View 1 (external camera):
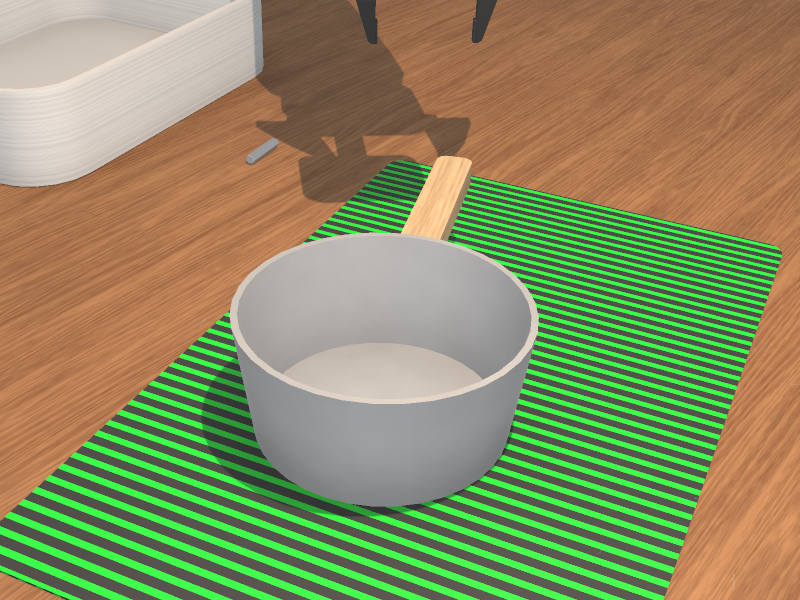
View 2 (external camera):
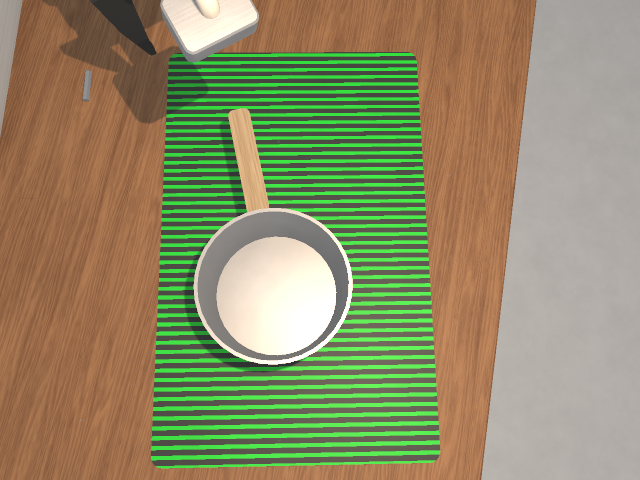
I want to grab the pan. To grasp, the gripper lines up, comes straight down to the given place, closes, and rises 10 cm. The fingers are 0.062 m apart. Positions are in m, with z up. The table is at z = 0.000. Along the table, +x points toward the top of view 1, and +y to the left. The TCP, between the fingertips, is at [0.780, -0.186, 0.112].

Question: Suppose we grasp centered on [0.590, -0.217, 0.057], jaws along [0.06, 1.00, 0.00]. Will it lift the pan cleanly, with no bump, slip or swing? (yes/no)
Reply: no
